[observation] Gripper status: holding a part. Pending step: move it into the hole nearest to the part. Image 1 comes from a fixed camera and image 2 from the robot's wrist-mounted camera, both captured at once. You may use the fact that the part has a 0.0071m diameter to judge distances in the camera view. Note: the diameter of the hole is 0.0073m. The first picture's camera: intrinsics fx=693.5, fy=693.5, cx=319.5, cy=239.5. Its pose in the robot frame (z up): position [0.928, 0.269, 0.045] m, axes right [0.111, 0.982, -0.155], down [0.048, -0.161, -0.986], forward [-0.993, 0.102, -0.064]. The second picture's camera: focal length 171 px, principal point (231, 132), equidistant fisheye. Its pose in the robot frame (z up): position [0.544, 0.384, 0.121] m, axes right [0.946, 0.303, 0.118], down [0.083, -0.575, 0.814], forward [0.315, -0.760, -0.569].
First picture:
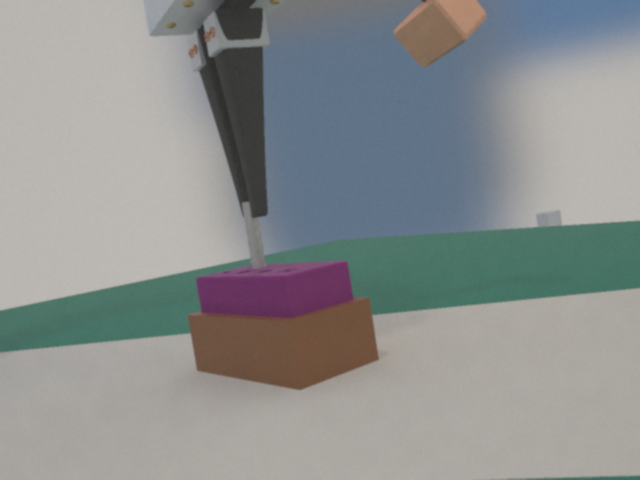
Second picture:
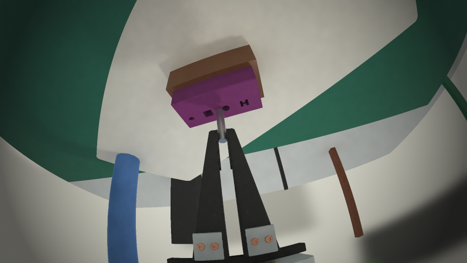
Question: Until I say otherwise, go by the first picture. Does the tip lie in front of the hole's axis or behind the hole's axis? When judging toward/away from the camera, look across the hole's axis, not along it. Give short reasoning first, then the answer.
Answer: The first picture: tip at (259, 267), hole at (265, 271)
The second picture: tip at (219, 110), hole at (225, 108)
Let g be the gap along the axis, d the offset away from the first picture's camera, and s the offset to the right in the first picture
s ≈ -2.6 mm
In the first picture it looks 2.4 mm out along the axis: 1.0 g + 0.1 d = 2.4
In the second picture it looks -6.1 mm across the axis (right is positive): -0.93 d + 0.38 s = -6.1
Solving: g = 1.9 mm, d = 5.5 mm
Final answer: Behind

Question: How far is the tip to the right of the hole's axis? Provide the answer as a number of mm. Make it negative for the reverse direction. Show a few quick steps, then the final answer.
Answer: Tip at (259, 267), hole at (265, 271)
Gap along the axis ≈ 1.9 mm
Pushed straight in, it lands at (259, 271)
Its miss has a component of 5.3 px to the left
Scale that way ≈ 2.02 px/mm
Offset = 5.3 / 2.02 = 2.6 mm
Final answer: -2.6

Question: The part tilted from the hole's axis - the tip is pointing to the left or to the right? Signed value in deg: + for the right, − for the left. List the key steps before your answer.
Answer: Tip at (259, 267)
30 mm back along its center line: (249, 208)
If it were straight, that would be at (249, 208)
The difference has a component of 0.2 px to the right
At about 2.02 px/mm, that's 0.2 / 2.02 = 0.1 mm
Its tail end leans asin(0.1 / 30) = 0° that way
Final answer: 0

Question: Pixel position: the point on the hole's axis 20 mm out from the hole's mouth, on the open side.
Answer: (258, 231)

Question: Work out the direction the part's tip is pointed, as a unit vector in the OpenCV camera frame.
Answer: [0.15, 0.99, 0.06]

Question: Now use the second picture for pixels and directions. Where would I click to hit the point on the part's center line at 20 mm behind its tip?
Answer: (221, 128)

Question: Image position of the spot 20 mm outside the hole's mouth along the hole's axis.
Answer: (228, 125)

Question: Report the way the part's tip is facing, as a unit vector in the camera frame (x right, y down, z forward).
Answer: [-0.12, -0.81, 0.57]

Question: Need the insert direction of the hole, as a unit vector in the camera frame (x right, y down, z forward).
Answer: [-0.12, -0.81, 0.57]

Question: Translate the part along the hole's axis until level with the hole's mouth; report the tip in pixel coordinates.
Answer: (219, 109)

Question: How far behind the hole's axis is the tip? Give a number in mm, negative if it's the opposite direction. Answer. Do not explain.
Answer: 0.5
